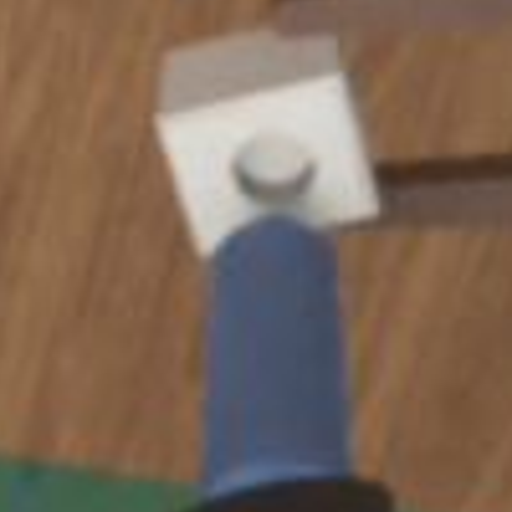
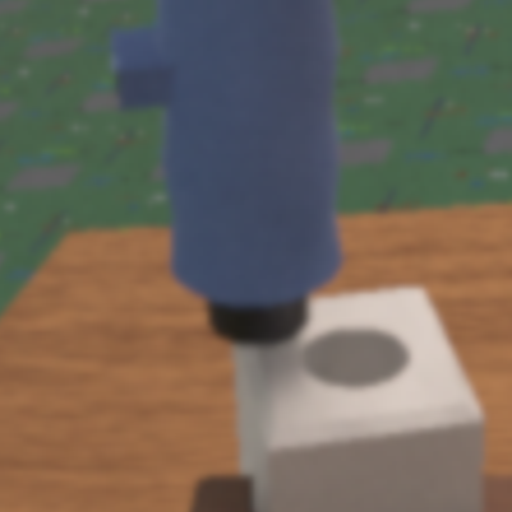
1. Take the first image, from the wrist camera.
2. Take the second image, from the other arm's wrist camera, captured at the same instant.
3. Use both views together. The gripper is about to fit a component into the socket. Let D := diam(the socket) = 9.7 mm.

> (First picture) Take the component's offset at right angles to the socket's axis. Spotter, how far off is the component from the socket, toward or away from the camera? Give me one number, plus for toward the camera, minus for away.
-8 mm
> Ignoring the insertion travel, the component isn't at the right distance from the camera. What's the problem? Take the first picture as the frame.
It's too far from the camera.
